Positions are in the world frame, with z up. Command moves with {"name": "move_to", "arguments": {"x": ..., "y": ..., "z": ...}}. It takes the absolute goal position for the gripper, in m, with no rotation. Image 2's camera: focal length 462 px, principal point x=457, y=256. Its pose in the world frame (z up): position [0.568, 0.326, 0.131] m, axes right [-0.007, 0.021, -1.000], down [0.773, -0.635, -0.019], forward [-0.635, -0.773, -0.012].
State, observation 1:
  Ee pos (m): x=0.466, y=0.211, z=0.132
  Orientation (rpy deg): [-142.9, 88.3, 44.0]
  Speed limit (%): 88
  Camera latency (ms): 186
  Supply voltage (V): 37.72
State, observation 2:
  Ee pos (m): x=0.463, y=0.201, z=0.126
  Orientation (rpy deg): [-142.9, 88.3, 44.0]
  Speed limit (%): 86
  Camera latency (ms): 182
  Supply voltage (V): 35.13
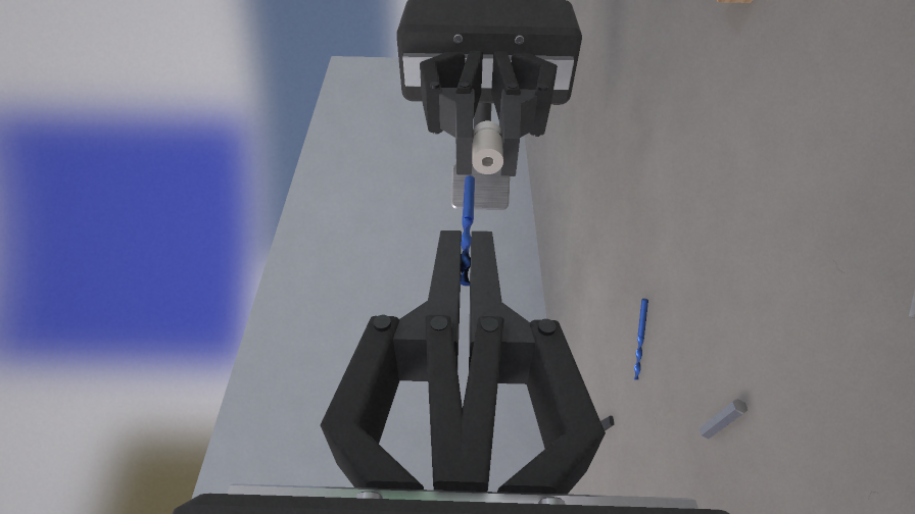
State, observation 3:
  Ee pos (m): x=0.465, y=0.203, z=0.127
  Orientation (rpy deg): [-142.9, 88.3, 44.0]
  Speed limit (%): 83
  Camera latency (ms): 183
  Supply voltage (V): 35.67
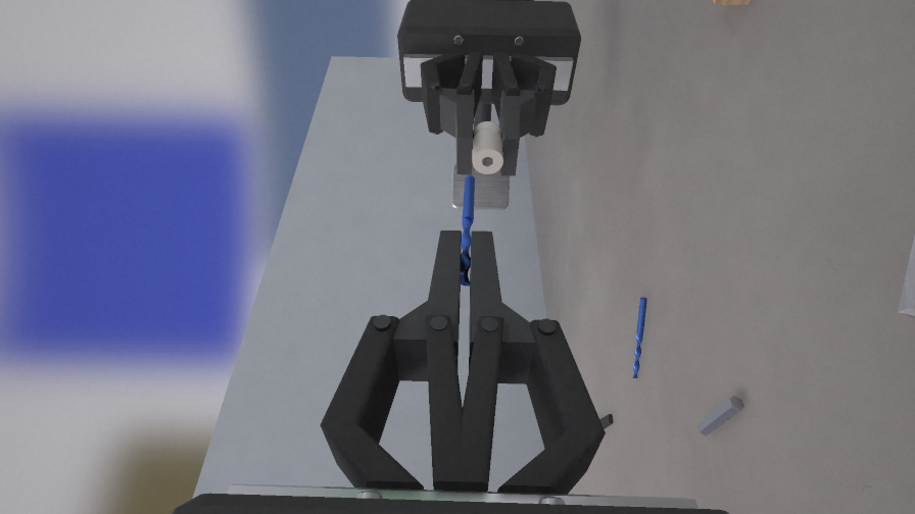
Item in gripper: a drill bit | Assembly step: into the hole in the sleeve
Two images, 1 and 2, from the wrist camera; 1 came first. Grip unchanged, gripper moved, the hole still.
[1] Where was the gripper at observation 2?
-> x=0.463, y=0.201, z=0.126
